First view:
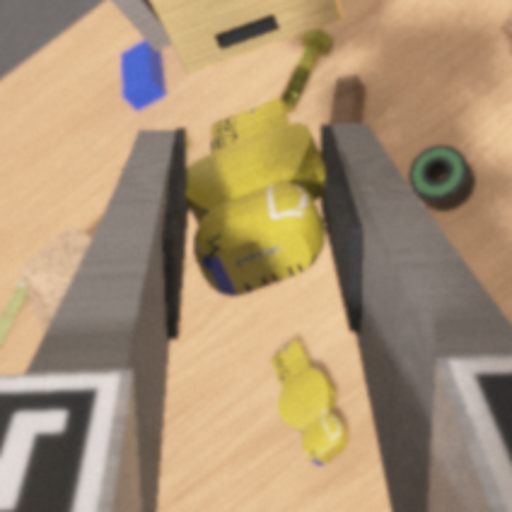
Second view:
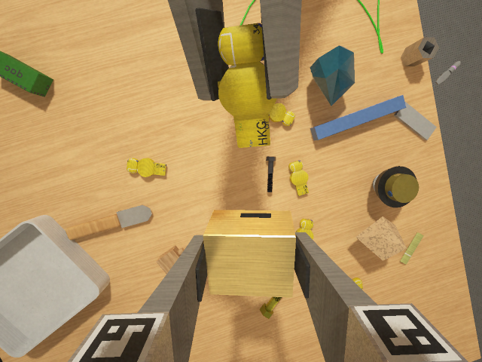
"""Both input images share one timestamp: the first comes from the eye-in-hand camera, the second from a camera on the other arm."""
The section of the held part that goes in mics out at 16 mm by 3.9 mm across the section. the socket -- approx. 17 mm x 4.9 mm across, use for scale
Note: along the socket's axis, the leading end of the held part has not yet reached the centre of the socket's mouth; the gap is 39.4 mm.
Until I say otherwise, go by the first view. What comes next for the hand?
Tilt the held part's tail end 8 degrees to the far side, pivoting on its leading end. Then slide it straight in.
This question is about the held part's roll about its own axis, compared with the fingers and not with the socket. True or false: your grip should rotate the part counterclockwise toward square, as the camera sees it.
False
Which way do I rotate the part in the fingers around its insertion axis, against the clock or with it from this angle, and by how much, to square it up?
With the clock, 21°
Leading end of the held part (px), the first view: [249, 117]
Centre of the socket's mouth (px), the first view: [246, 32]
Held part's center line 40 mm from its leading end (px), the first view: [258, 226]
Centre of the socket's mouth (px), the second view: [255, 215]
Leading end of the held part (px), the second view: [254, 145]
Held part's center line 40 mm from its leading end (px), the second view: [244, 53]
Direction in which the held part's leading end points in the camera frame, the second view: [0.11, 0.87, 0.47]
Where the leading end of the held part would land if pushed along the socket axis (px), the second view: [255, 215]
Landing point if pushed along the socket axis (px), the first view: [247, 32]
